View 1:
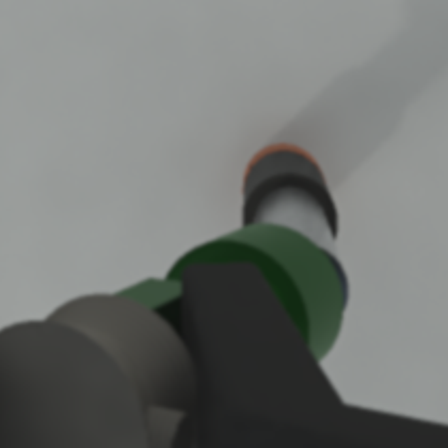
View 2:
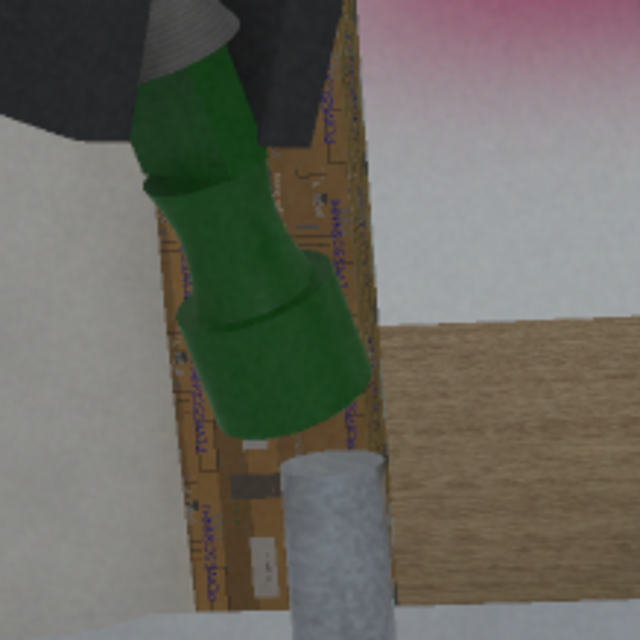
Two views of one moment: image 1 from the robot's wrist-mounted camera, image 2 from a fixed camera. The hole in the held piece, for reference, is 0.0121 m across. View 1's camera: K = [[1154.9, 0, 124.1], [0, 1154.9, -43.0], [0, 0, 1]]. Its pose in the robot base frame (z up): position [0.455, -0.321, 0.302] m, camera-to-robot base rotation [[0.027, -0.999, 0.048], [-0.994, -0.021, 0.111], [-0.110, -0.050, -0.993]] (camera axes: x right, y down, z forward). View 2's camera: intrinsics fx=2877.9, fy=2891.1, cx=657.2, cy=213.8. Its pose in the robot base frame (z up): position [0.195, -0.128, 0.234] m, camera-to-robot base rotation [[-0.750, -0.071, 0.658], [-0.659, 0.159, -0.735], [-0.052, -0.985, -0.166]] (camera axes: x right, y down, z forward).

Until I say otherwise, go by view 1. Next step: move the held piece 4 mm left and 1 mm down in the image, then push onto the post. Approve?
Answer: Not yet. That move goes the wrong way. Tilt the held piece's back end 20° right, pivoting on its leading end. Shift the held piece 4 mm right and 1 mm down in the image. Then push it straight on.
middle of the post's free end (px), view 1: (302, 289)
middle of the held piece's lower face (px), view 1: (271, 298)
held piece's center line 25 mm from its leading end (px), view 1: (185, 350)
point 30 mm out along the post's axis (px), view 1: (315, 363)
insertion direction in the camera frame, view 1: [0.11, 0.05, 0.99]
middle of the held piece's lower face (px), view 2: (295, 397)
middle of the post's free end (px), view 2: (331, 463)
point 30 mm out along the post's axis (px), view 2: (311, 185)
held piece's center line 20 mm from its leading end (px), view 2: (231, 232)
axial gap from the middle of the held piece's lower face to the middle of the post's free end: 8 mm
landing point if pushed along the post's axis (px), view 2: (301, 470)
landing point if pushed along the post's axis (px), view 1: (270, 282)
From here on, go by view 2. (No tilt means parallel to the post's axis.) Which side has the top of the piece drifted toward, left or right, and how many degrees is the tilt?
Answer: Left, 15°
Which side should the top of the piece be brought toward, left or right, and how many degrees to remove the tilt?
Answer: Right, 15°
